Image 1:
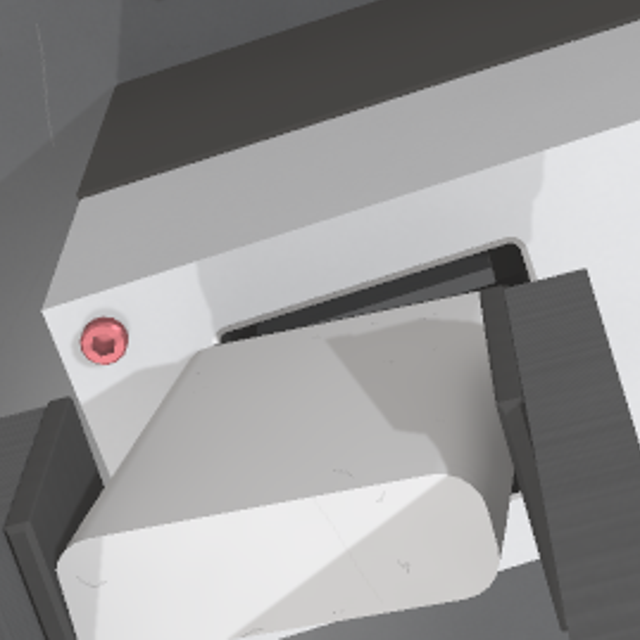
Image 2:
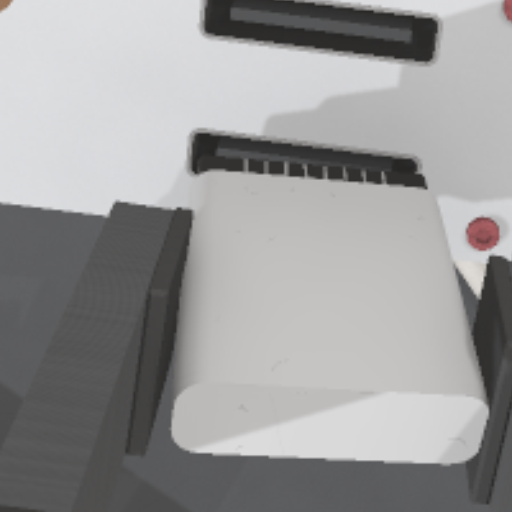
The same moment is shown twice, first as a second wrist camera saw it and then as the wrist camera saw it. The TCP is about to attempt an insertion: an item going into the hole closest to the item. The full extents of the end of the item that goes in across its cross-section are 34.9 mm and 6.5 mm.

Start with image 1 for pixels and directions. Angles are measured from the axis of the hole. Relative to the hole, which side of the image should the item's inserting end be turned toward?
Left
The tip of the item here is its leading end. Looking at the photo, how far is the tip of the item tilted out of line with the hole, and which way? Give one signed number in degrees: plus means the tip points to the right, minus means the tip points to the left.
10°
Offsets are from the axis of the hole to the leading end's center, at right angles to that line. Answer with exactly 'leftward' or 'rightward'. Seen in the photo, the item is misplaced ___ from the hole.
leftward
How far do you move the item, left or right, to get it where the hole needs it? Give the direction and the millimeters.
1.6 mm right
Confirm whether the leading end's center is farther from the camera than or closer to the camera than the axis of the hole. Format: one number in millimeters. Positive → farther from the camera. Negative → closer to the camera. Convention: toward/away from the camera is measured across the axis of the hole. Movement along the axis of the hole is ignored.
0.5
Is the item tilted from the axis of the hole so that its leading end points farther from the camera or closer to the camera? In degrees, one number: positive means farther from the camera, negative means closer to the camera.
6
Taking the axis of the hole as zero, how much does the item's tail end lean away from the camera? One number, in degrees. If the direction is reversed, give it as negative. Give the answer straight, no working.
-6
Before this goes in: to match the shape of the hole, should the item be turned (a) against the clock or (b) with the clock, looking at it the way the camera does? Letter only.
a
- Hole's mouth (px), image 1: (376,315)
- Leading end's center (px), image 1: (364,342)
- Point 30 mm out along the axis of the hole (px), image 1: (388,461)
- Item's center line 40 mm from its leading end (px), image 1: (291,520)
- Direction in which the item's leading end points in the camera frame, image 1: [0.14, -0.14, 0.98]
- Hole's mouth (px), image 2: (303,166)
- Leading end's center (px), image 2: (311,181)
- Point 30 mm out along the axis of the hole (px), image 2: (284,264)
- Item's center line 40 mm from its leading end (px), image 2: (328,374)
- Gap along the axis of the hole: 5.1 mm
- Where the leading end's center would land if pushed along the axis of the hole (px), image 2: (314,167)
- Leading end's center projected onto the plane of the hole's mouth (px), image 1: (362,320)
